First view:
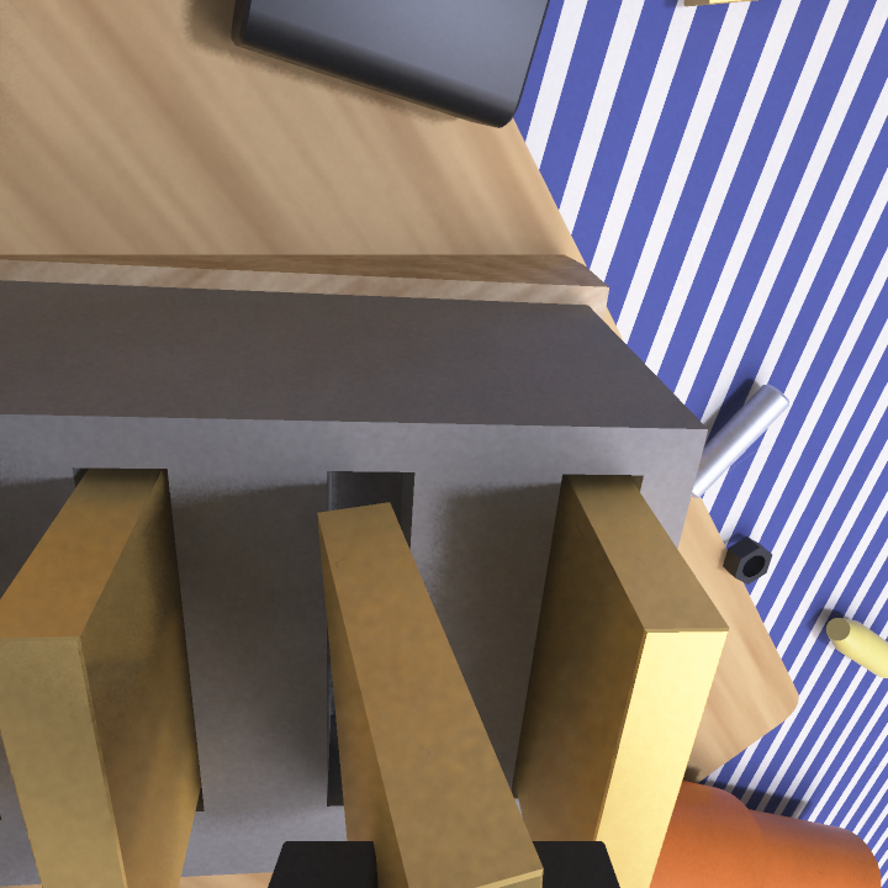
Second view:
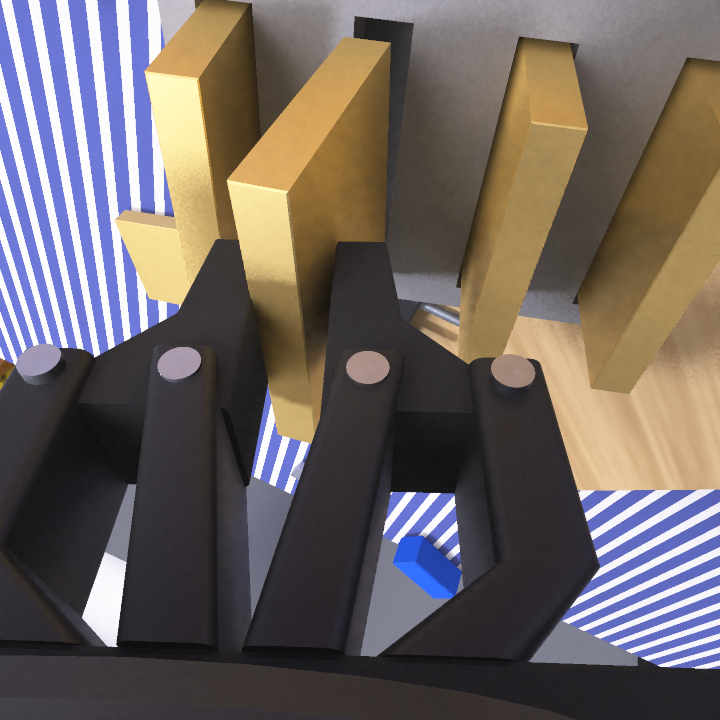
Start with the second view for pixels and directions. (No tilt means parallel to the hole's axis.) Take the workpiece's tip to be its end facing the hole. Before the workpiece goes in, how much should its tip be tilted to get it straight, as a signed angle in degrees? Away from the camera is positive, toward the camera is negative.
+2°
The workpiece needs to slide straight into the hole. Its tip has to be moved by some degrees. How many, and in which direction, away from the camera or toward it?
2 degrees, away from the camera.
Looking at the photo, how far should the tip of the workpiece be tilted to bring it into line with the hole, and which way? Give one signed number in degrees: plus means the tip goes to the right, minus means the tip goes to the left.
-10°
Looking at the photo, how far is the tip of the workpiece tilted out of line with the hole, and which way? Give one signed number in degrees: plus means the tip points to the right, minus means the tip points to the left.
10°
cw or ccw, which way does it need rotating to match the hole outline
cw
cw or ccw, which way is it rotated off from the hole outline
ccw
